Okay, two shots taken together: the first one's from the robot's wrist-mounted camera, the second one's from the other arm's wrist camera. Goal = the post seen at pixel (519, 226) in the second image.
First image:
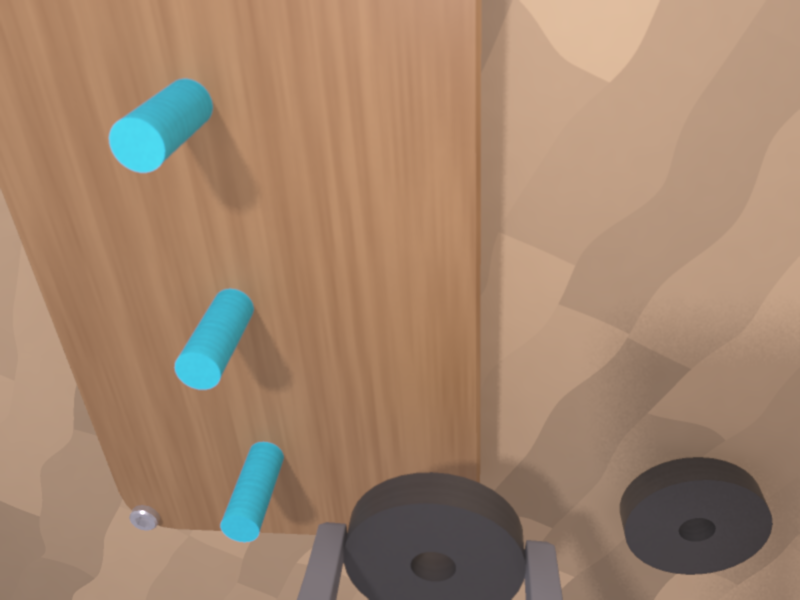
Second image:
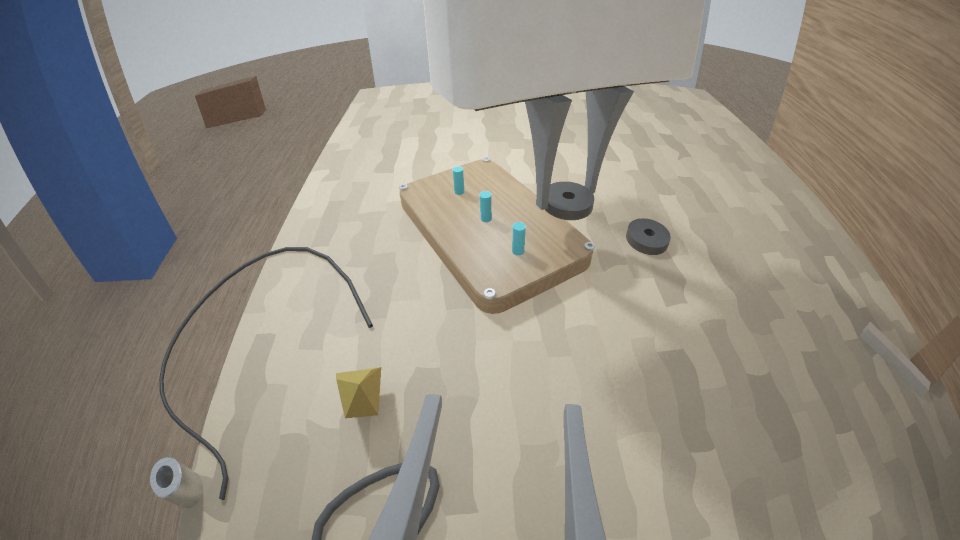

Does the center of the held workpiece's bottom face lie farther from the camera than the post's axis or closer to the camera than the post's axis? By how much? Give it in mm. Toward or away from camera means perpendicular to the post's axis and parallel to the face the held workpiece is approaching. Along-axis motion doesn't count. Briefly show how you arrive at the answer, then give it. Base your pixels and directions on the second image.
The second image: leading end at (567, 204), post at (519, 226)
The first image: leading end at (435, 533), post at (239, 529)
Let g be the gap along the axis, d the offset away from the second image's camera, and s the offset to the right in the second image
s ≈ 28.3 mm
In the second image it looks 14.9 mm out along the axis: 0.78 g + 0.63 d - 0.05 s = 14.9
In the first image it looks -9.6 mm out along the axis: 0.8 g - 0.57 d + 0.17 s = -9.6
Solving: g = 0.2 mm, d = 25.6 mm
Answer: Farther, 25.6 mm

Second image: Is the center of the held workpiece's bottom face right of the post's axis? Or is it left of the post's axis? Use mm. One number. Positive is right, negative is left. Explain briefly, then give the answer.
Leading end at (567, 204), post at (519, 226)
Gap along the axis ≈ 0.2 mm
Pushed straight on, it lands at (567, 205)
Its miss has a component of 46.4 px right
Scale that way ≈ 1.64 px/mm
Offset = 46.4 / 1.64 = 28.3 mm
Answer: 28.3
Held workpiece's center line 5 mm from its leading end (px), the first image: (433, 555)
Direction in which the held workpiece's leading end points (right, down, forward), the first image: [0.10, -0.53, 0.84]
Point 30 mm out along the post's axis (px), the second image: (520, 183)
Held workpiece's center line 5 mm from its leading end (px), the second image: (568, 198)
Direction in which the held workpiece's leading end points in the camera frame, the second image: [0.03, 0.71, 0.71]
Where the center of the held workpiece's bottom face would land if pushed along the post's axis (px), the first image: (435, 532)
